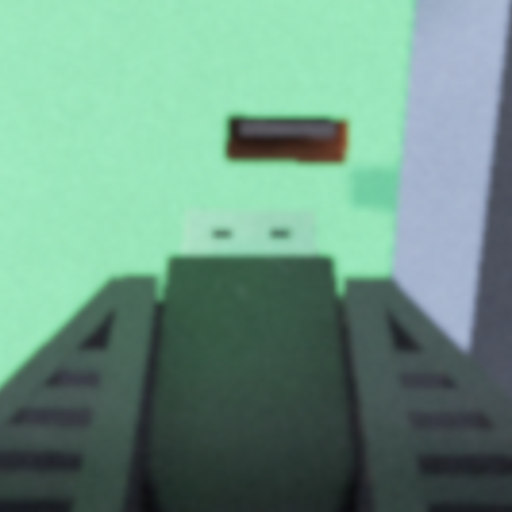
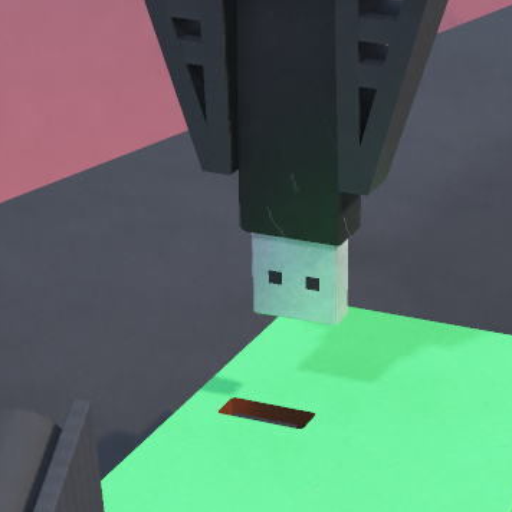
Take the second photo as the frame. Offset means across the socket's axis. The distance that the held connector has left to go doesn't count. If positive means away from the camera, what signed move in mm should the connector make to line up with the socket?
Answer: -1.9 mm
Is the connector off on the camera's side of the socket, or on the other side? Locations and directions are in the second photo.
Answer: the other side
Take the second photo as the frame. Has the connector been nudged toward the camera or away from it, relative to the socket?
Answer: Away from it
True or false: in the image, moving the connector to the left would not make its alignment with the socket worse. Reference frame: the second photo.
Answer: True
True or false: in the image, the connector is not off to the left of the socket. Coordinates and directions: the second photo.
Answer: True
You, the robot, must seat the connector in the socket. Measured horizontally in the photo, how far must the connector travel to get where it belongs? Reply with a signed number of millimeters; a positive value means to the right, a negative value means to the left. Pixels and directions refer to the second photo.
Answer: -4.7 mm
